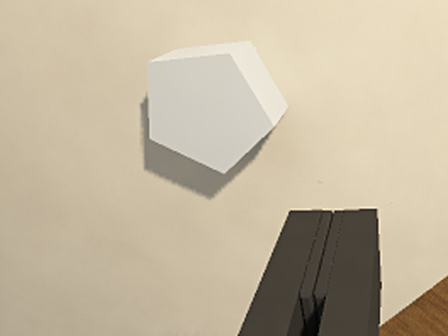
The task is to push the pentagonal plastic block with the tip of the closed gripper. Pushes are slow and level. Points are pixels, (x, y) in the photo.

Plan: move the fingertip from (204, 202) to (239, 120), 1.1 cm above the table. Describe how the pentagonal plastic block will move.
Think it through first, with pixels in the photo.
In the photo, it goes mostly up.
The center of mass is at (217, 103). Projected to the push's height, it's at (220, 100).
The push's line passes right of the center of mass.
Pushing up, right of the center of mass, turns it counterclockwise.
Answer: It slides, and turns counterclockwise by about 35° (seen from above).
